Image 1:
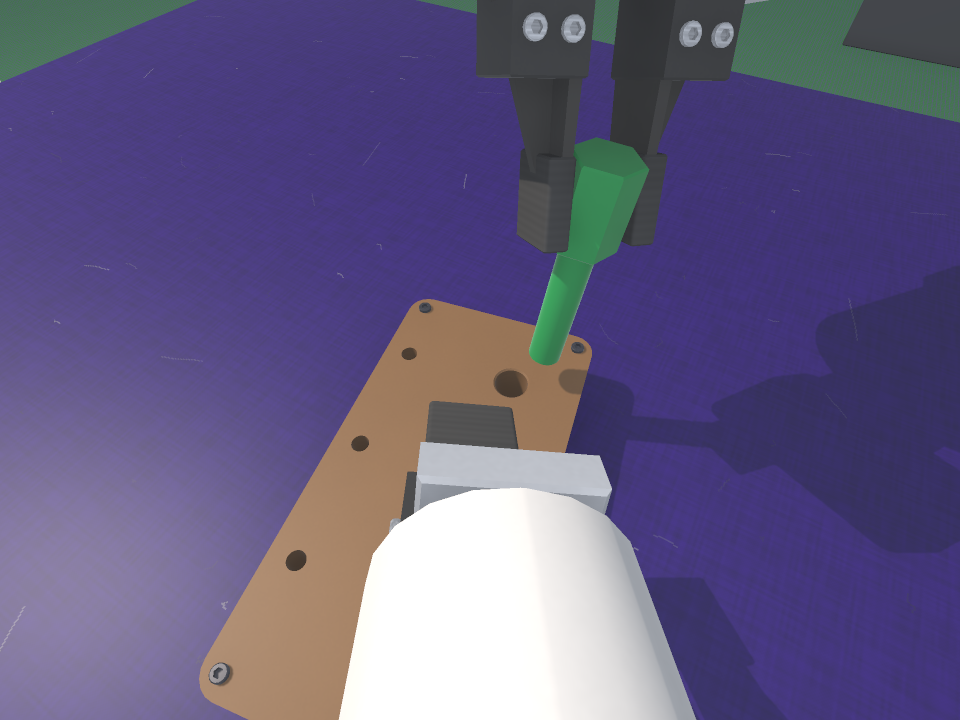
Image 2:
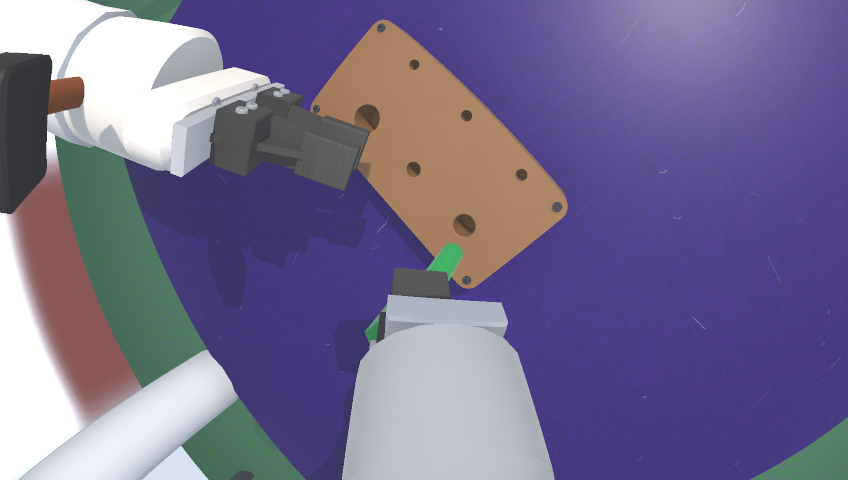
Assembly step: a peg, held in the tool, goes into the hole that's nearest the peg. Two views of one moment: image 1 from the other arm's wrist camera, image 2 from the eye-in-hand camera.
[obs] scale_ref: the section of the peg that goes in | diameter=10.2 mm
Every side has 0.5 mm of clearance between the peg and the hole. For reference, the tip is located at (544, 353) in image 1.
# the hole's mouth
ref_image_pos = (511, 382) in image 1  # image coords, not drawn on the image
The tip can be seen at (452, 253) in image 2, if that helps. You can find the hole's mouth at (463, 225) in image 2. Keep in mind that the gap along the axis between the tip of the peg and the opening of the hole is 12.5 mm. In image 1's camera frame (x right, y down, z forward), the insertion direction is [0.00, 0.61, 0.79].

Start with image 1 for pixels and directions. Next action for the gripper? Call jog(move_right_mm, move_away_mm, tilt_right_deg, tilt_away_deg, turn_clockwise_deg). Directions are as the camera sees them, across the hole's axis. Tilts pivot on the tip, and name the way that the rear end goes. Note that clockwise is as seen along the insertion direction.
jog(-9.5, -4.3, -7, -5, 0)
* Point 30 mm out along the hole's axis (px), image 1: (516, 323)
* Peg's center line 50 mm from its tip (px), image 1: (588, 220)
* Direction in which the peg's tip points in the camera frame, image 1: [-0.12, 0.66, 0.74]
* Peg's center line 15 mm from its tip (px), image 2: (442, 267)
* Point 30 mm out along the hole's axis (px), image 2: (445, 241)
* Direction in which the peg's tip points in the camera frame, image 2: [0.35, -0.39, 0.86]
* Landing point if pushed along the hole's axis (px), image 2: (459, 245)
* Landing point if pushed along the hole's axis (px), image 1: (540, 376)
